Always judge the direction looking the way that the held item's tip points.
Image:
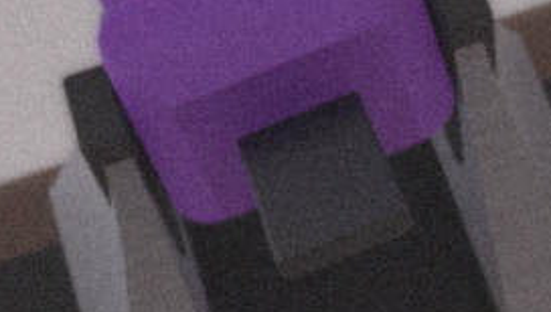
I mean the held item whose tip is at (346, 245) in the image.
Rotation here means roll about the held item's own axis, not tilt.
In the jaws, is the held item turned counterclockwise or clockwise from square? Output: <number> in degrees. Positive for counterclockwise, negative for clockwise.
-5
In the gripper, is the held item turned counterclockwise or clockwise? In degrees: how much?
clockwise, 5 degrees
